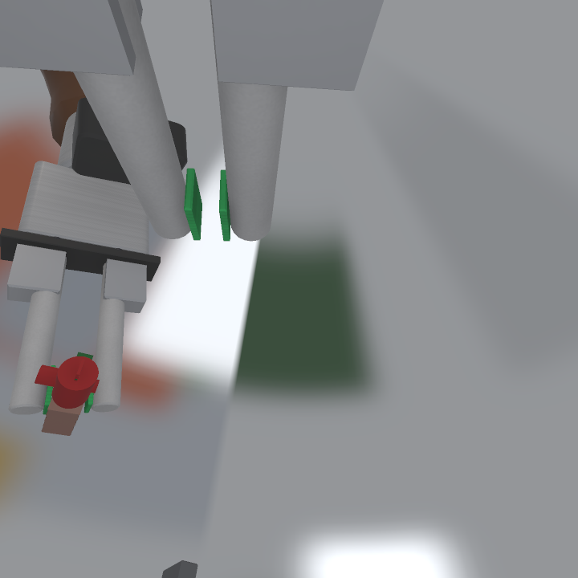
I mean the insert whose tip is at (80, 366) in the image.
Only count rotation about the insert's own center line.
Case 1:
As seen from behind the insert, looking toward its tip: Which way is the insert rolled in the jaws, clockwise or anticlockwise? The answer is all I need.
Anticlockwise
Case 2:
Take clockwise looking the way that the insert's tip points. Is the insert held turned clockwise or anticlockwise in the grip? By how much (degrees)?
Anticlockwise, 12°
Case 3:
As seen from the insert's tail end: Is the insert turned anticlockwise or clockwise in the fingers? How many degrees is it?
Anticlockwise, 12°
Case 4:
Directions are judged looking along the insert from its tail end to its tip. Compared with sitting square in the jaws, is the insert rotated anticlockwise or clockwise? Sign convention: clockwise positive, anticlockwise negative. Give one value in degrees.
-12
